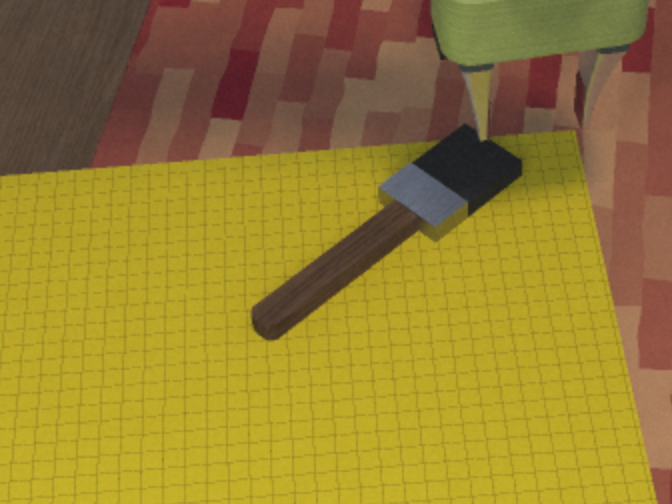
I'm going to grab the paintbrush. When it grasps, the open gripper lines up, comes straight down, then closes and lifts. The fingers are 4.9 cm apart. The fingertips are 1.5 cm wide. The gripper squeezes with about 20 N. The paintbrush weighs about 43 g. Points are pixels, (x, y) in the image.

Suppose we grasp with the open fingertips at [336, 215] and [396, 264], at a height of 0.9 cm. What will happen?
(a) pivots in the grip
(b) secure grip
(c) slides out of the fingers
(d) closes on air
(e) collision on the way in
b
